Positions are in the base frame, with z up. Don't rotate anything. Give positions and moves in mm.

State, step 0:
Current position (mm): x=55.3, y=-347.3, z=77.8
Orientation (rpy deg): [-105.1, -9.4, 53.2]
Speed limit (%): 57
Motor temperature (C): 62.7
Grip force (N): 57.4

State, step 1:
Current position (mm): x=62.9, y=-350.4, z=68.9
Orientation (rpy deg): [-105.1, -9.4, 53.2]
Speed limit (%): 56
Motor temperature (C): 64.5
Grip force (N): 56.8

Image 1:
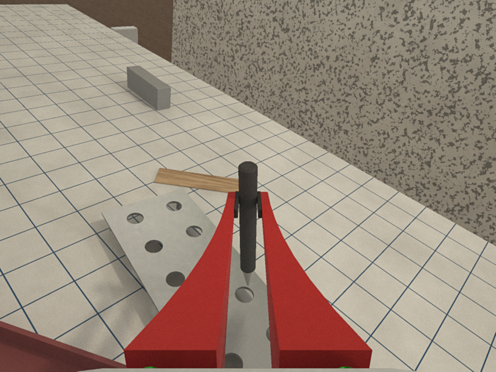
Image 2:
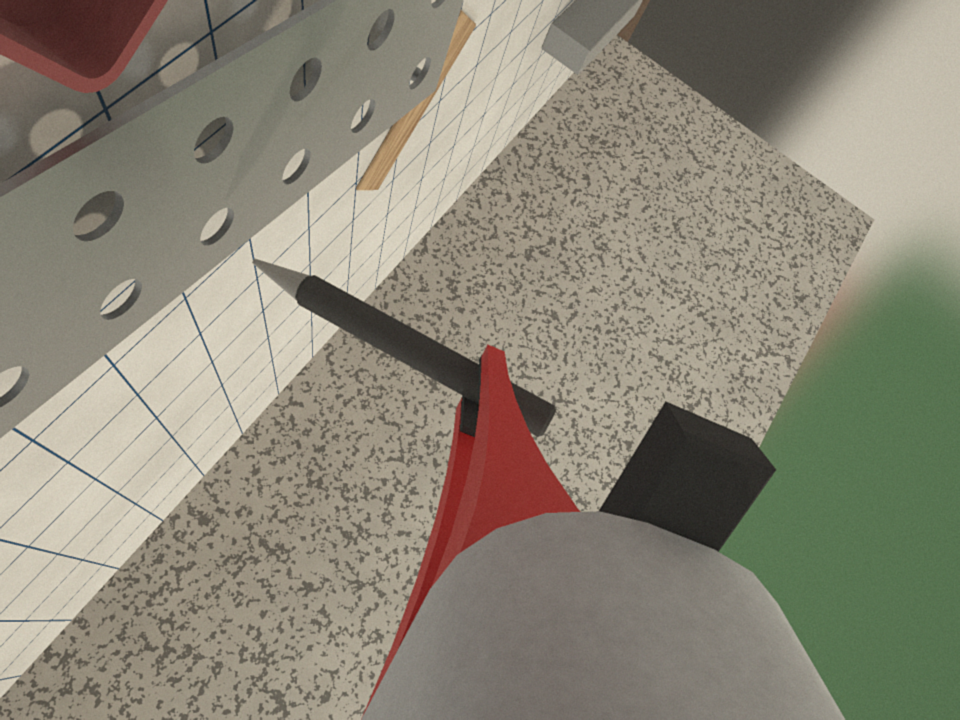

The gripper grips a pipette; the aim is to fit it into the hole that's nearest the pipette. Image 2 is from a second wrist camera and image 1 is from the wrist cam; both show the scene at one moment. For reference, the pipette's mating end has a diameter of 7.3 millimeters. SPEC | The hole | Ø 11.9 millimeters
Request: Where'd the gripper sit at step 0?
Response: x=55.3, y=-347.3, z=77.8
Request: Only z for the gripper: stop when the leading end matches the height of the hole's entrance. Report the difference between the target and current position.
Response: x=0.0, y=0.0, z=-14.4
